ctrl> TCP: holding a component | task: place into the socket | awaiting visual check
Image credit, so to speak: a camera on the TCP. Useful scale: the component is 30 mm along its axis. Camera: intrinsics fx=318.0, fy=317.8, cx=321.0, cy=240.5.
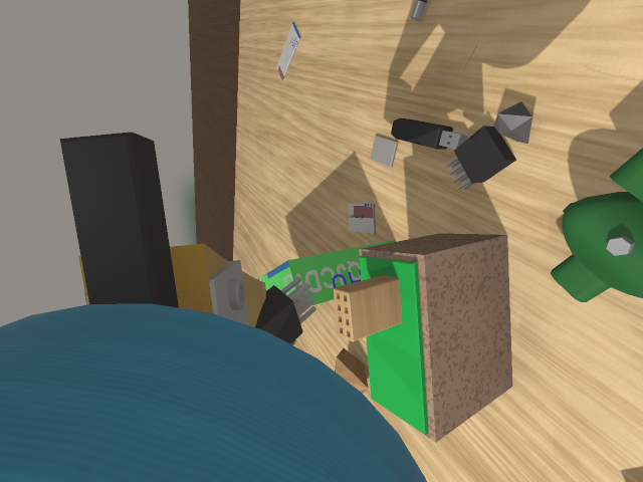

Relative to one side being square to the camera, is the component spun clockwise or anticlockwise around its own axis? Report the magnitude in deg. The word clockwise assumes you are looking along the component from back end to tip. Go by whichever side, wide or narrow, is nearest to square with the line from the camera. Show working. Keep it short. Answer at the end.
Across its tip, its midline runs from [302, 289] to [313, 298]
Square to the camera, that would run from [302, 287] to [313, 300]
So it's rolled about 34° anticlockwise
Final answer: Anticlockwise, 34°

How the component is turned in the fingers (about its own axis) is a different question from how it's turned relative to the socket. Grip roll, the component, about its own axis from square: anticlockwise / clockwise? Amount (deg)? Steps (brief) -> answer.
Across its tip, its midline runs from [302, 289] to [313, 298]
Square in the fingers, that would run from [303, 292] to [312, 295]
So it's rolled about 28° clockwise
Final answer: Clockwise, 28°

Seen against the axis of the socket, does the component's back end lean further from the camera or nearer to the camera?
Further

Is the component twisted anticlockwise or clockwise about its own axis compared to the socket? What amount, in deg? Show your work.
Across its tip, its midline runs from [302, 289] to [313, 298]
Matched to the socket, that would run from [303, 292] to [312, 295]
So it's rolled about 28° clockwise
Final answer: Clockwise, 28°

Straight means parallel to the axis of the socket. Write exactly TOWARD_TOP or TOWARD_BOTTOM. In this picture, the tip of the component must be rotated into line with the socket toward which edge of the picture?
TOWARD_BOTTOM
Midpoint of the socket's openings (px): [342, 314]
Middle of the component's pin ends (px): [307, 293]
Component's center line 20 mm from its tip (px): [268, 327]
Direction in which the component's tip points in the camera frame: [0.71, -0.55, 0.44]
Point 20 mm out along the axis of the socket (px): [301, 328]
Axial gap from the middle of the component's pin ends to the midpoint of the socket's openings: 13.9 mm
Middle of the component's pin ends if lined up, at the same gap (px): [314, 323]
